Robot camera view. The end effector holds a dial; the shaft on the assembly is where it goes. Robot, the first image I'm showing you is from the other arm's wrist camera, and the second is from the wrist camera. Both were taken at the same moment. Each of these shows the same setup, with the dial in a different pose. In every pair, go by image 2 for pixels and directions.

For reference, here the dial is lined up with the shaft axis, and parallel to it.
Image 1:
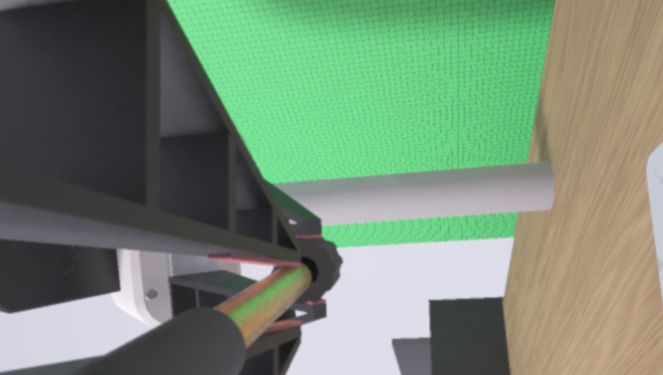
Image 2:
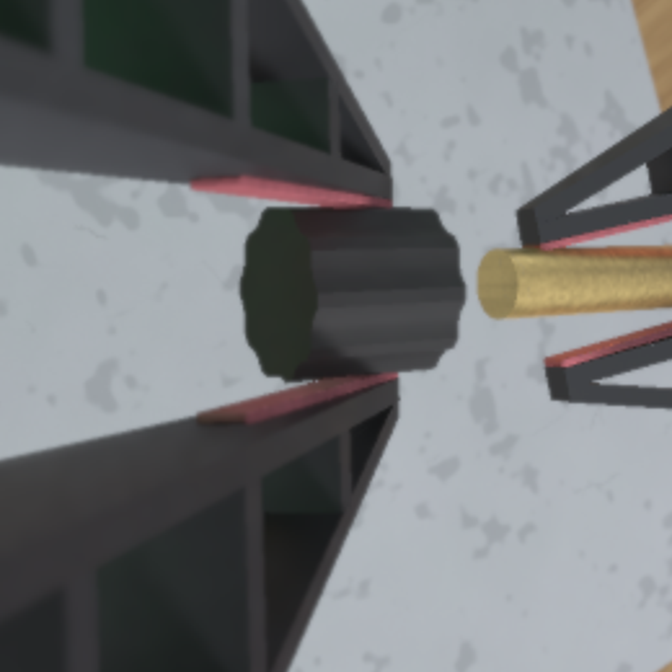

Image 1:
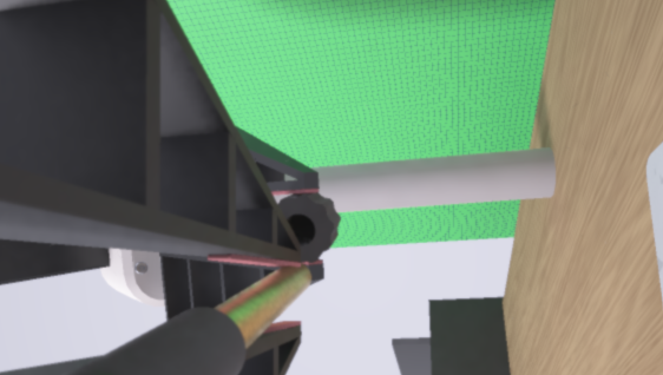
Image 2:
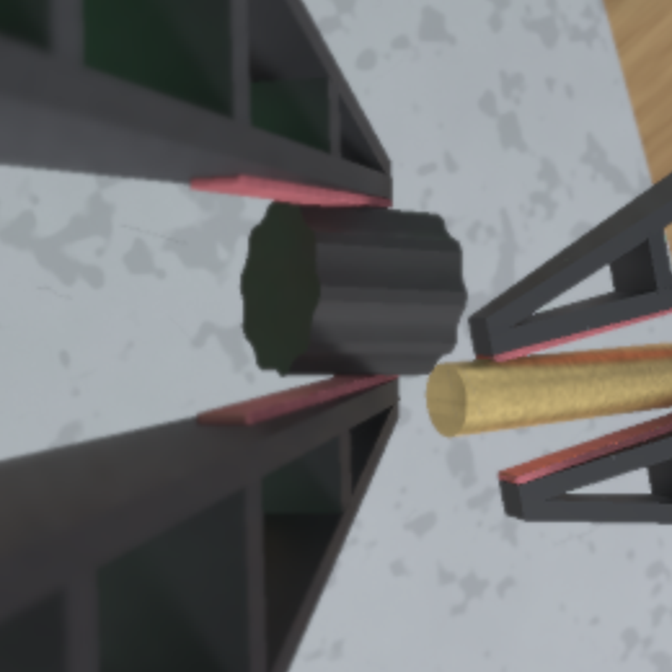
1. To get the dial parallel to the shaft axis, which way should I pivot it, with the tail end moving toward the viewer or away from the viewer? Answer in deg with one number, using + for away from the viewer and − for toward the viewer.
1
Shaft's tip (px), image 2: (445, 399)
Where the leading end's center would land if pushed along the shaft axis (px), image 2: (435, 292)

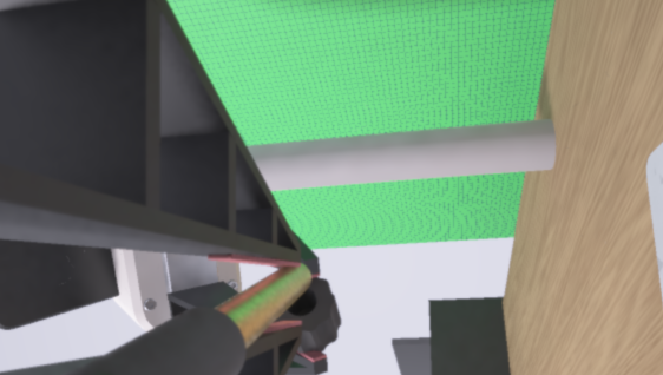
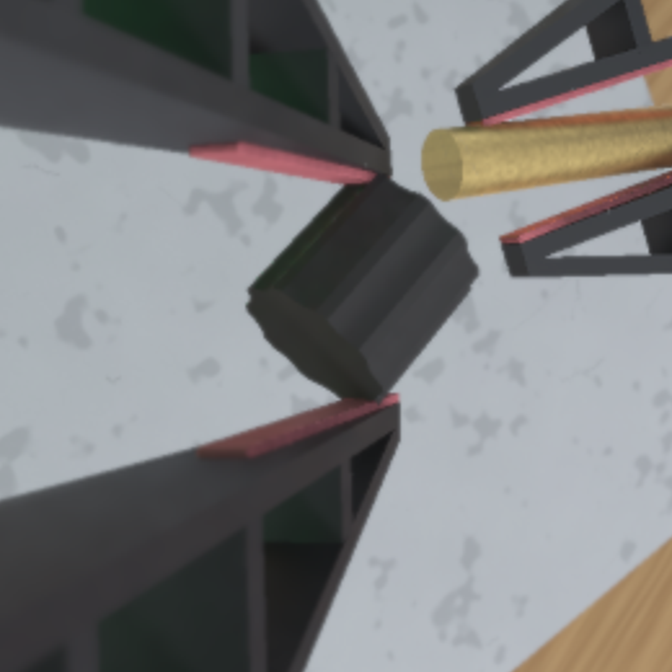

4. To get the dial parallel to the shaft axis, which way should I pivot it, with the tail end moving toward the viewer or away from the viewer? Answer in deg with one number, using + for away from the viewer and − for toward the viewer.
1
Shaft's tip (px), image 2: (441, 165)
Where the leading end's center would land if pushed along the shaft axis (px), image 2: (450, 228)

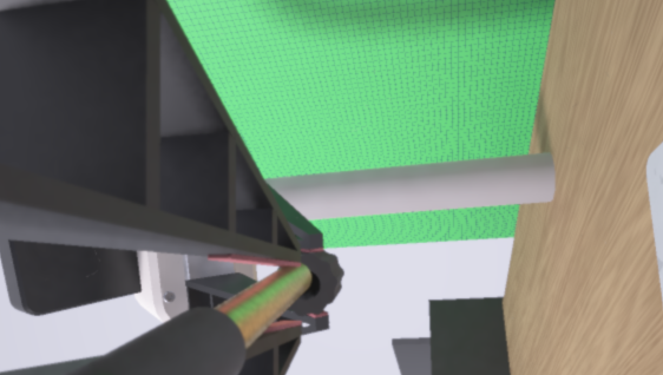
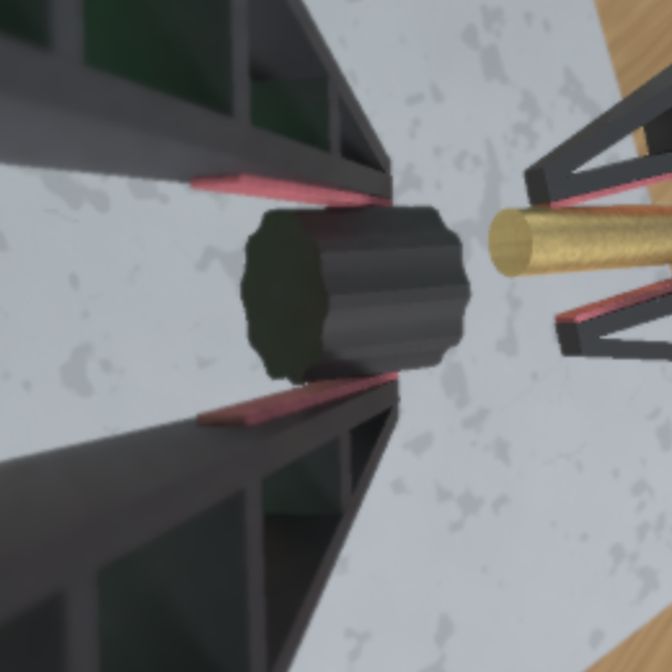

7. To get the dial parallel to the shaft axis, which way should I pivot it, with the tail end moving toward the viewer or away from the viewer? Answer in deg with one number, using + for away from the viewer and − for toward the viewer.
0
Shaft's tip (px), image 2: (509, 242)
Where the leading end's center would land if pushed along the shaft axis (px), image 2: (512, 278)
